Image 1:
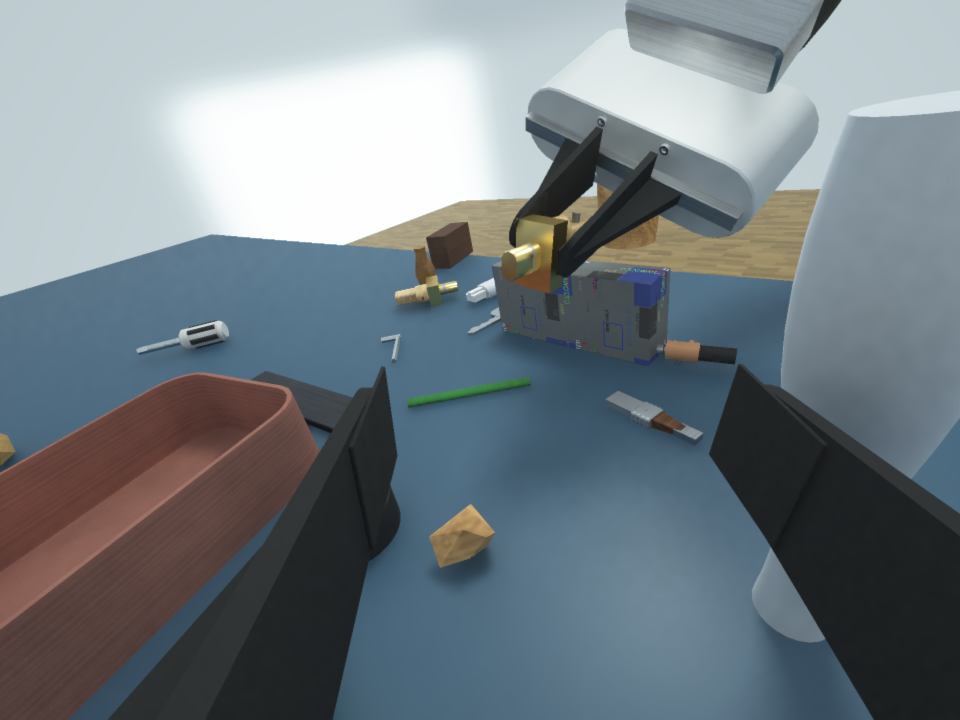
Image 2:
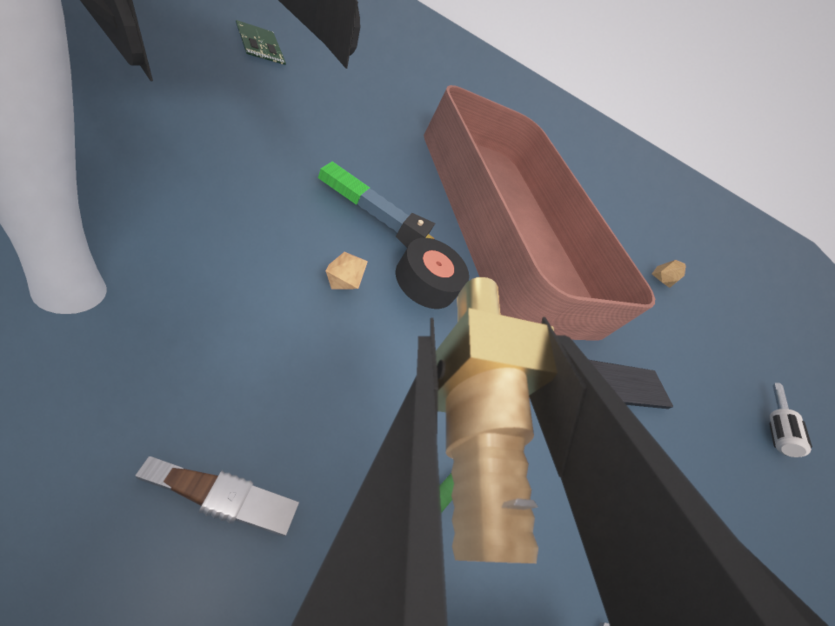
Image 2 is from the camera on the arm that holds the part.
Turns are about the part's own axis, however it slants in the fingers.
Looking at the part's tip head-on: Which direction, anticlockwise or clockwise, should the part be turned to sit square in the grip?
Clockwise

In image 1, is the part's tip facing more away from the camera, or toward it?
Toward

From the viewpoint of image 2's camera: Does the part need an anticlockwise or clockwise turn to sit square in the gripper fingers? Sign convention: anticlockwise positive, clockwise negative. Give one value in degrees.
18

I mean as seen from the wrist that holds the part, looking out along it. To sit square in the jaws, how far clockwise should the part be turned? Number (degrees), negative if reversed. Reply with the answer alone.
-18

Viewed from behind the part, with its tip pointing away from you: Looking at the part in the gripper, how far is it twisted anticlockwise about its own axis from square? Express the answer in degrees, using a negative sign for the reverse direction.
-18
